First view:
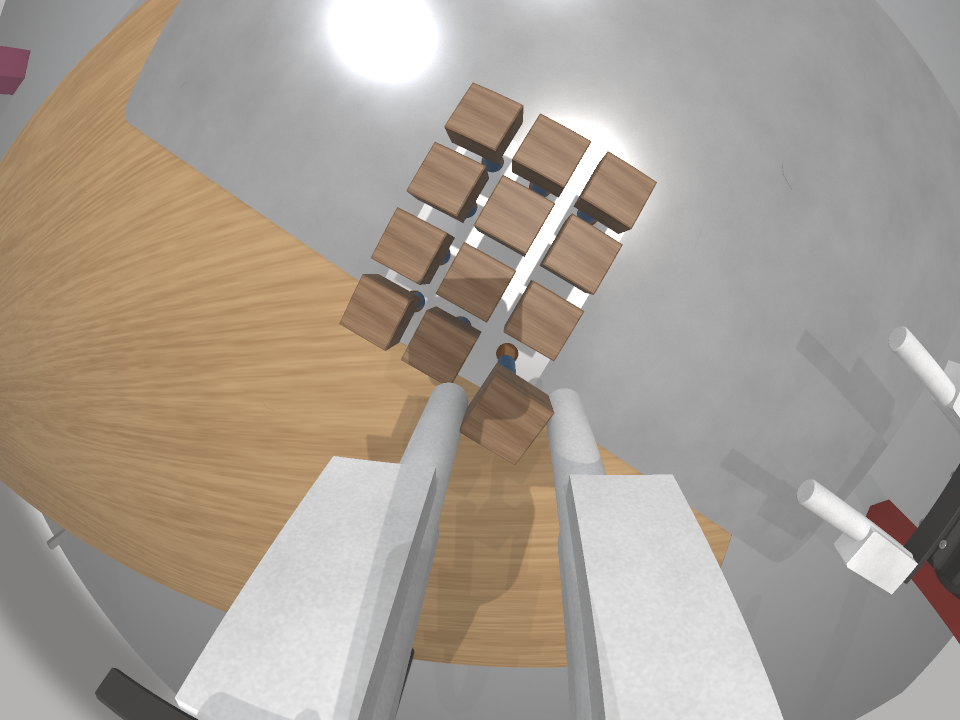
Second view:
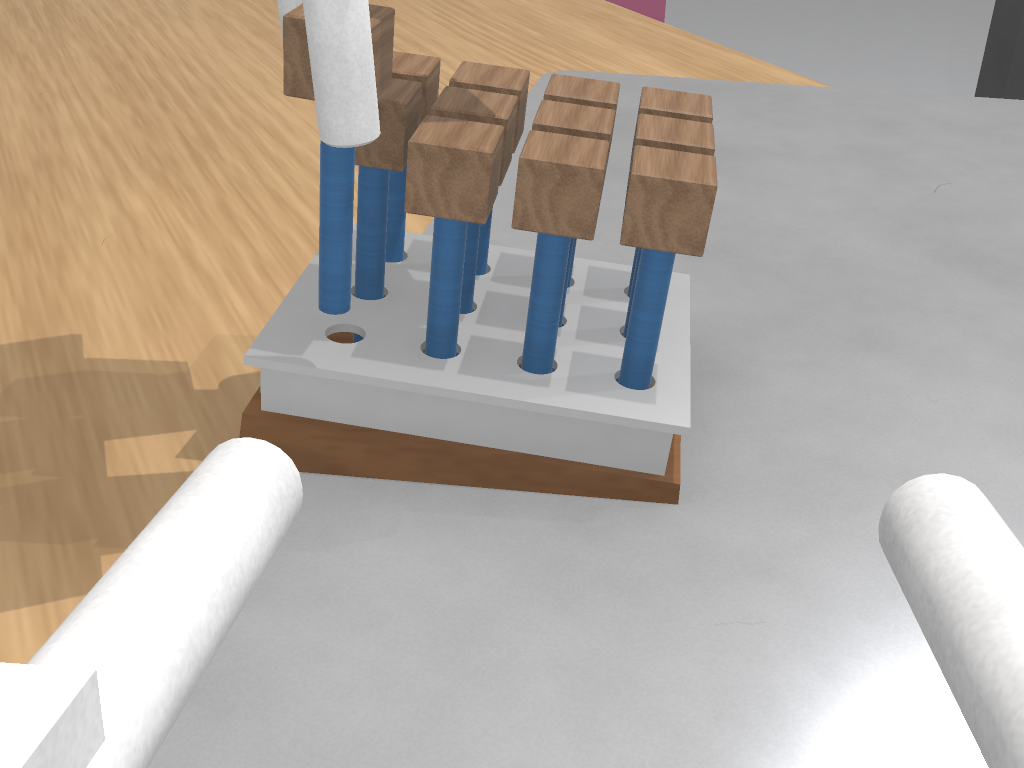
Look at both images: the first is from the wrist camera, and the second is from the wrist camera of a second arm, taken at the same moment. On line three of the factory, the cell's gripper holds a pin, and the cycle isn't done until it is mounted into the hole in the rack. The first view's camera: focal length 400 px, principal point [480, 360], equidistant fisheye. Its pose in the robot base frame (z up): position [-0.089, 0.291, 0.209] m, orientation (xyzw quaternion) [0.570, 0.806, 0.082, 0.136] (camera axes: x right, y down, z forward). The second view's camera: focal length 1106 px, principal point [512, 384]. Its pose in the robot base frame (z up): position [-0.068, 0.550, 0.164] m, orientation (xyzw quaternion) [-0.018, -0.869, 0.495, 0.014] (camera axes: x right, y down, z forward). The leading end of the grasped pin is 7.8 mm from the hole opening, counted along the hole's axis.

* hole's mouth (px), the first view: [507, 353]
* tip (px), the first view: [506, 363]
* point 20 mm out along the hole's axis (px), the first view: [506, 363]
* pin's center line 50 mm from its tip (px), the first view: [506, 397]
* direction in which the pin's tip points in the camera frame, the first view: [0.06, -0.21, 0.98]
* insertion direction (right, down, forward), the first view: [0.08, -0.21, 0.98]
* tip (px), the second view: [334, 306]
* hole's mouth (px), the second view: [345, 333]
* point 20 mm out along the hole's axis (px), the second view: [347, 262]
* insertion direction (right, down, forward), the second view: [-0.10, 0.85, 0.52]
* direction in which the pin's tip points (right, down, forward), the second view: [-0.10, 0.84, 0.53]
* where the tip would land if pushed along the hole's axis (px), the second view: [333, 333]
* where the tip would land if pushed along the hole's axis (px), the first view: [506, 360]
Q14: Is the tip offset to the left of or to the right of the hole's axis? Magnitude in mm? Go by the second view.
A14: left, 3 mm
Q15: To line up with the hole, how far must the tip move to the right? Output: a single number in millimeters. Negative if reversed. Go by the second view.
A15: 3
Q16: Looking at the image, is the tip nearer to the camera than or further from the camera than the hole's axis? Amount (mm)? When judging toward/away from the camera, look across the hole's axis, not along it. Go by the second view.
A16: 0 mm
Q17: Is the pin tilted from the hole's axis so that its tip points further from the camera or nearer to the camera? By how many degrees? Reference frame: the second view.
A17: further, 1°
